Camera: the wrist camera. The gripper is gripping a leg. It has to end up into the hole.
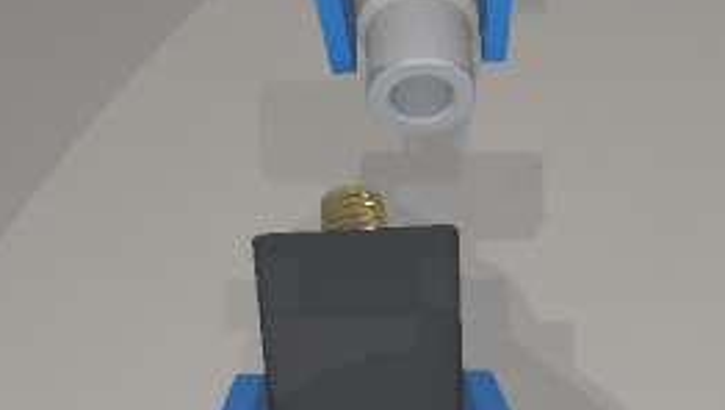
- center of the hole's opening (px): (421, 100)
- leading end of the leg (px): (352, 201)
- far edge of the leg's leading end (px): (353, 218)
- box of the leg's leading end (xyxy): [320, 184, 383, 218]
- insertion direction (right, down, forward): [-0.03, -0.93, 0.37]
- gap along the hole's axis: 0.023 m
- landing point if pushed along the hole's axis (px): (350, 83)
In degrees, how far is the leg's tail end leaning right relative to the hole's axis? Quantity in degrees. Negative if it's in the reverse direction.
2
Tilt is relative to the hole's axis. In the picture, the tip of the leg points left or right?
left
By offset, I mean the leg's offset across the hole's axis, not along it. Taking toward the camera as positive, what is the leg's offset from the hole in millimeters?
5 mm
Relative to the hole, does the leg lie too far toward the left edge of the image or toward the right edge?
It lies too far toward the left edge.
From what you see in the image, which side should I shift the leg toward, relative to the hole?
The right
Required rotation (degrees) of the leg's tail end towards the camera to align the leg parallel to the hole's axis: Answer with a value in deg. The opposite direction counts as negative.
3
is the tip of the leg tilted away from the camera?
no
